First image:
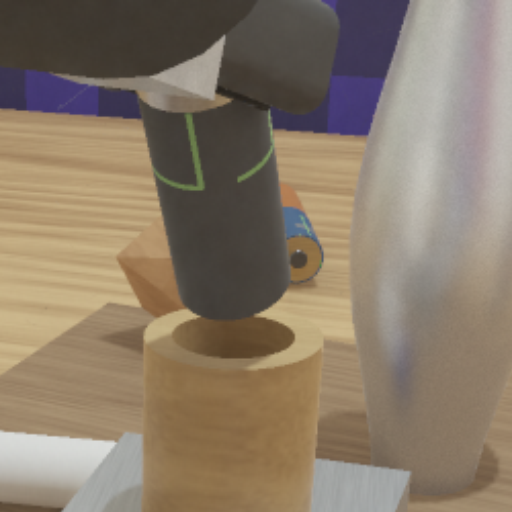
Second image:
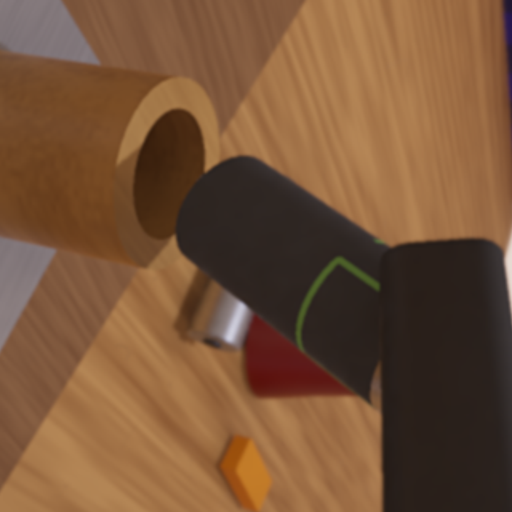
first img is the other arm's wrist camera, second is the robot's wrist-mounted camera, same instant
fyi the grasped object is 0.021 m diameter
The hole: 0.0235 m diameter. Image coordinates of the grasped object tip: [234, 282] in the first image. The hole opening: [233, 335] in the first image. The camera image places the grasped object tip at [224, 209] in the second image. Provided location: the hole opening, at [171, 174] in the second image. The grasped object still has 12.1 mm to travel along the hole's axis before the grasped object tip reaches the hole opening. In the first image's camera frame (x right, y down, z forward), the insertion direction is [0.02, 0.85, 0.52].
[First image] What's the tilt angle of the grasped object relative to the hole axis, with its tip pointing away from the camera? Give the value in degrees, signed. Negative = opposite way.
23

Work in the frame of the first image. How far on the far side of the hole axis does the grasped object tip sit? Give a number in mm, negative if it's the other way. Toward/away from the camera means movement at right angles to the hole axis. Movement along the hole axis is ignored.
-4.4

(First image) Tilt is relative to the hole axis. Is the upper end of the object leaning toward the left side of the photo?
Yes
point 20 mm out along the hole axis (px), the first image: [237, 232]
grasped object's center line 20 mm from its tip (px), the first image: [219, 196]
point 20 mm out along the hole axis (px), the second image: [274, 193]
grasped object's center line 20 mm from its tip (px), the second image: [303, 267]
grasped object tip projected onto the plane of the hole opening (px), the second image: [162, 197]
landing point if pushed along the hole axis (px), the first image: [231, 344]

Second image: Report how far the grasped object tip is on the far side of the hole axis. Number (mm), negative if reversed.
-1.4

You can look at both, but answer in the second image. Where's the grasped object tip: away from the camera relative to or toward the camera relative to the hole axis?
toward
